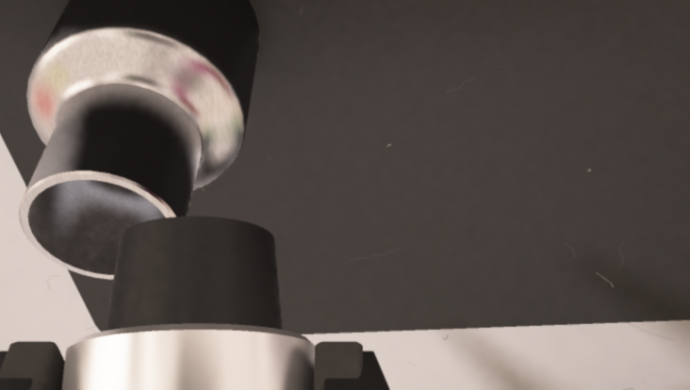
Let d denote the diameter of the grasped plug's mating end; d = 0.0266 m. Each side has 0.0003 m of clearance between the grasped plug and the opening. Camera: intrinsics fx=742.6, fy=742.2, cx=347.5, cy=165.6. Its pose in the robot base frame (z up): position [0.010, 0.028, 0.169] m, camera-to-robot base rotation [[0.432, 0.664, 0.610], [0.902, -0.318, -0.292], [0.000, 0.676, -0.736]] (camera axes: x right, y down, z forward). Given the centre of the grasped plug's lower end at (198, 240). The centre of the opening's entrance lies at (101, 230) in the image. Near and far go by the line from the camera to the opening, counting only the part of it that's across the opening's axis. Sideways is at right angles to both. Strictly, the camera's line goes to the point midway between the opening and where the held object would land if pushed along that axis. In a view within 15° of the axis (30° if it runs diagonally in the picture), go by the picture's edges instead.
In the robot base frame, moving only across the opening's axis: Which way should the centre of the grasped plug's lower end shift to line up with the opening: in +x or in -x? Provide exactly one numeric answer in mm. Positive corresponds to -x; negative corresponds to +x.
-4.2
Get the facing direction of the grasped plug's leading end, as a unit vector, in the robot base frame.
[-0.39, 0.14, -0.91]
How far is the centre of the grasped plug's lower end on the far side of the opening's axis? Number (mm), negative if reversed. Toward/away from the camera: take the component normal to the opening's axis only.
-23.2
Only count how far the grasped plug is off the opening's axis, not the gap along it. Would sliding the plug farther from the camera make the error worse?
No
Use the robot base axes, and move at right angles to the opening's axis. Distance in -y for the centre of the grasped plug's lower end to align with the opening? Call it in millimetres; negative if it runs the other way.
28.3
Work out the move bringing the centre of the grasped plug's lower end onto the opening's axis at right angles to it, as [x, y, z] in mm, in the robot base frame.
[4.2, -28.3, 0.0]
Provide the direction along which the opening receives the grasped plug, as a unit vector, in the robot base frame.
[0.00, 0.00, -1.00]
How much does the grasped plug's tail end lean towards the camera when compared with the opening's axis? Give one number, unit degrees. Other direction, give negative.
-23
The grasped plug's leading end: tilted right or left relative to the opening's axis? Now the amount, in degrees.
11 degrees left
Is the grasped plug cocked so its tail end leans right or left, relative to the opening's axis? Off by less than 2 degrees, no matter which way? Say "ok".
Right
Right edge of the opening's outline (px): (170, 246)
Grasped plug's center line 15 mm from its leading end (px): (195, 333)
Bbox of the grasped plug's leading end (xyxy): [120, 216, 274, 261]
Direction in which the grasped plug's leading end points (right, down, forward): [-0.04, -0.92, 0.39]
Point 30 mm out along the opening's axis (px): (56, 365)
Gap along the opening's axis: 16.9 mm
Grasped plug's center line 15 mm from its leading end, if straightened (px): (183, 316)
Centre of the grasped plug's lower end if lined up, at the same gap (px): (77, 301)
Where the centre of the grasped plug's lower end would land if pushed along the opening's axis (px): (212, 169)
